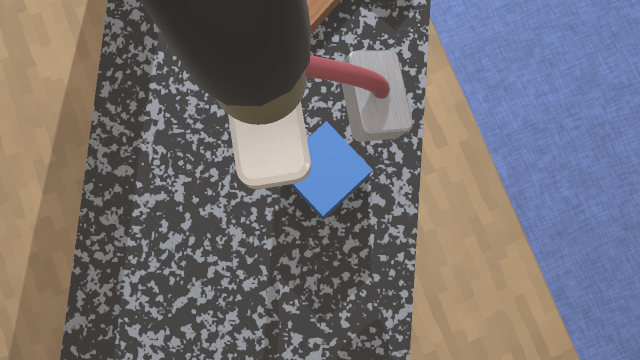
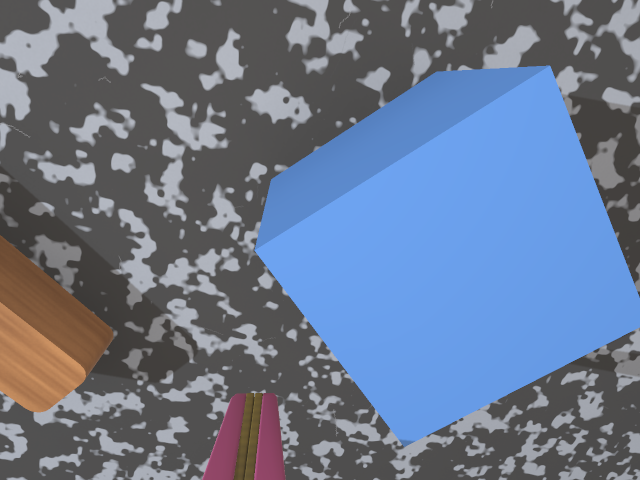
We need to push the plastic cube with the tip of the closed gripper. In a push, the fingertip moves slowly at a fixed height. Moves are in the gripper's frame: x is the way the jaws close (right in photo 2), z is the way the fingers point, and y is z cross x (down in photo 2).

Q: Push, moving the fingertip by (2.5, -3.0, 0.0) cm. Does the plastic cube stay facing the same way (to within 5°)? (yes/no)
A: no

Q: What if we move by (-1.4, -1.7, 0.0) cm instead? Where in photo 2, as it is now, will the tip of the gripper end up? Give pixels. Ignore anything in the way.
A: (190, 342)

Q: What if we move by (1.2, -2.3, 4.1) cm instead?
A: (300, 252)
